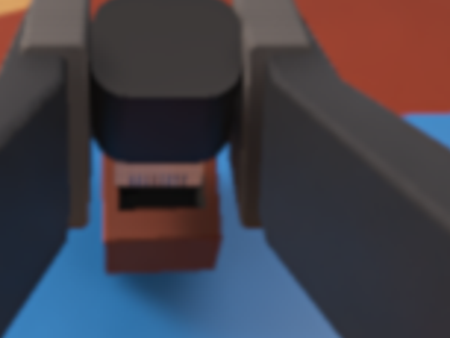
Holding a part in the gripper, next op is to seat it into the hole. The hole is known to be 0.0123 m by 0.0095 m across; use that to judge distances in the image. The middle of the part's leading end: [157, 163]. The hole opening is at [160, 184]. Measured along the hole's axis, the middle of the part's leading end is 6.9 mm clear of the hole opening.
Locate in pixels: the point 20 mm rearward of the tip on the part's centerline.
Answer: [162, 99]
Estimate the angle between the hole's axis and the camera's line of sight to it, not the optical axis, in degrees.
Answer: 18.8
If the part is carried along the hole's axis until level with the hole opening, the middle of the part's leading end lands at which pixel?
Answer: [156, 180]
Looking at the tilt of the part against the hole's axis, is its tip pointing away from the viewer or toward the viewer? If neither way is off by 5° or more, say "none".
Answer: none
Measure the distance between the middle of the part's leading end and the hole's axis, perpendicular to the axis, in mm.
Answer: 1.0
